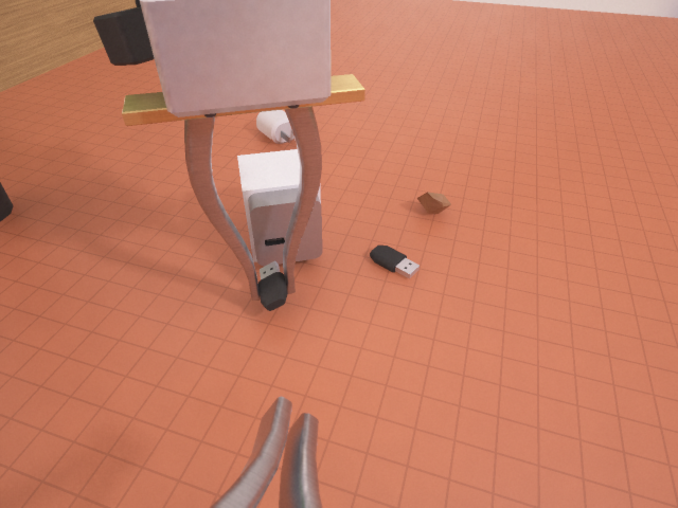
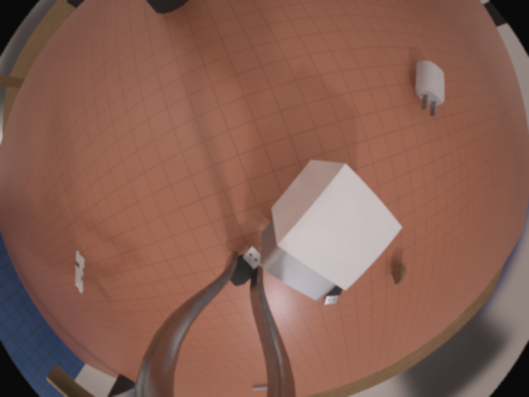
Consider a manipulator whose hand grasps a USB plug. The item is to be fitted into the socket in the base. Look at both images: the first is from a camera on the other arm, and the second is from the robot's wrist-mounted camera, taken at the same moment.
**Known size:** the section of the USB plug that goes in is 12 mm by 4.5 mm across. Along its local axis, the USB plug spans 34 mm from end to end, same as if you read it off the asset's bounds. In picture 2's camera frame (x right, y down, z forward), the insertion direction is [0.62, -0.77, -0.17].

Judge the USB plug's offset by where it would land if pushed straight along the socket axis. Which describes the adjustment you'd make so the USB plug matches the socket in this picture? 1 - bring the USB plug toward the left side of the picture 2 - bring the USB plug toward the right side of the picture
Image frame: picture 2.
2
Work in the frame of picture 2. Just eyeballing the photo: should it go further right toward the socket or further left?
It should go further right.
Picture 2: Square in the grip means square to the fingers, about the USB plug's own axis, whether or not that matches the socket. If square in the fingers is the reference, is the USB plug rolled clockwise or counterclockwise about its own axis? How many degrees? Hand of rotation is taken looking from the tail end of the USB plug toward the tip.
counterclockwise, 26°
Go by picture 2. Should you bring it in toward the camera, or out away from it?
In toward the camera
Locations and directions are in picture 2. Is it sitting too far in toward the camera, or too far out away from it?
Too far out away from it
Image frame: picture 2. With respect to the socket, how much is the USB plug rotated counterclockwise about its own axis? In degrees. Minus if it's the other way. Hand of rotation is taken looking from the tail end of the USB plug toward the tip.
26
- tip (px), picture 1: [268, 266]
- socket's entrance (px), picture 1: [274, 241]
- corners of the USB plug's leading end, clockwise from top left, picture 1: [259, 269], [275, 260], [278, 264], [262, 273]
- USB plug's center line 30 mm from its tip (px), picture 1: [274, 300]
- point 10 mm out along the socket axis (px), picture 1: [276, 251]
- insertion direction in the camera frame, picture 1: [-0.23, -0.64, 0.73]
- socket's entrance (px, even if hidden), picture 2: [277, 253]
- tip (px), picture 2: [259, 251]
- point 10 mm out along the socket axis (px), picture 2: [267, 263]
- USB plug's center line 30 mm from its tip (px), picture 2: [235, 277]
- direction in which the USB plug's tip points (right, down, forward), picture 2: [0.62, -0.77, -0.17]
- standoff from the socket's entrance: 10.7 mm
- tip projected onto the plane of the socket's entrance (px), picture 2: [269, 240]
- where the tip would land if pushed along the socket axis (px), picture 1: [267, 256]
